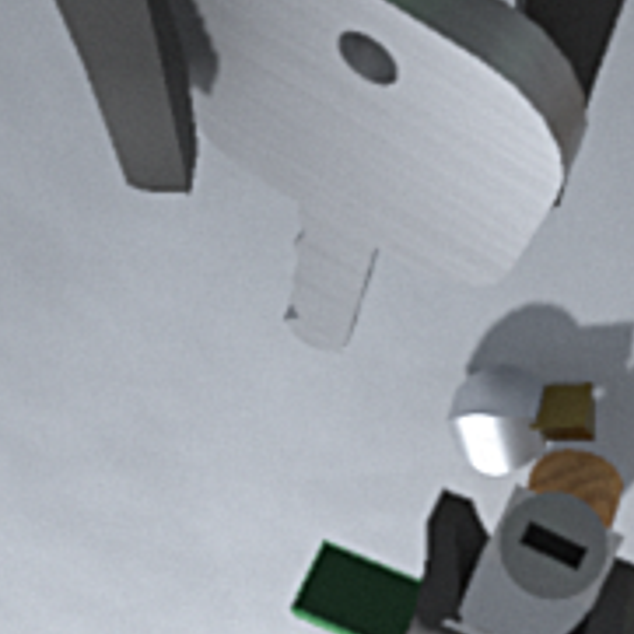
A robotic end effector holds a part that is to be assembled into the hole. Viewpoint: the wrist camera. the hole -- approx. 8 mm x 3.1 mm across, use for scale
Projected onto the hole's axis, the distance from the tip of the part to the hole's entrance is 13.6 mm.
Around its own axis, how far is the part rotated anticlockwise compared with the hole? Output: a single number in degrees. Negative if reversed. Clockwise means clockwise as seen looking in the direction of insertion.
0
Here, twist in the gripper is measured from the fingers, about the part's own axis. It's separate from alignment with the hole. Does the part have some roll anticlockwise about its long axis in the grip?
No
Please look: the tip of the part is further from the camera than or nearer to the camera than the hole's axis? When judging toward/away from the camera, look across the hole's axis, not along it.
Further
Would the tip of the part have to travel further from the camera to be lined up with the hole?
No
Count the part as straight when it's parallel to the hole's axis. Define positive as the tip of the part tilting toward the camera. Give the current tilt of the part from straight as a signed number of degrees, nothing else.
-7
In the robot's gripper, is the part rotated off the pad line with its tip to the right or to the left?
Left
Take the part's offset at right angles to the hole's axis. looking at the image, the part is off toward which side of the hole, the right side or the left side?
the left side
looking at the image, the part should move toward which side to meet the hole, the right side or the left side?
the right side
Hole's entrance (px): [553, 545]
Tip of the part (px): [314, 335]
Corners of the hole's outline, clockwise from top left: [529, 520], [588, 548], [577, 571], [518, 543]
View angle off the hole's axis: 20°
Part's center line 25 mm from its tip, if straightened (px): [302, 188]
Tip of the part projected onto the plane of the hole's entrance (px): [319, 390]
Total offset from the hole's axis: 34.1 mm
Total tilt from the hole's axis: 11°
